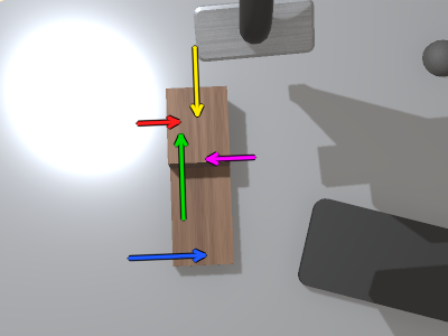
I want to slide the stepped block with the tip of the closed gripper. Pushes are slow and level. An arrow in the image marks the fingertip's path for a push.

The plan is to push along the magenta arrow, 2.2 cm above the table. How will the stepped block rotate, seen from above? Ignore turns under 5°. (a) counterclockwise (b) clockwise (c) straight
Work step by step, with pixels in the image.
The push goes from (254, 157) to (207, 159).
In the image, it goes mostly left.
The center of mass is at (199, 160).
The push's line passes through the center of mass.
Pushing left, through the center of mass, slides it with almost no turn.
Answer: c
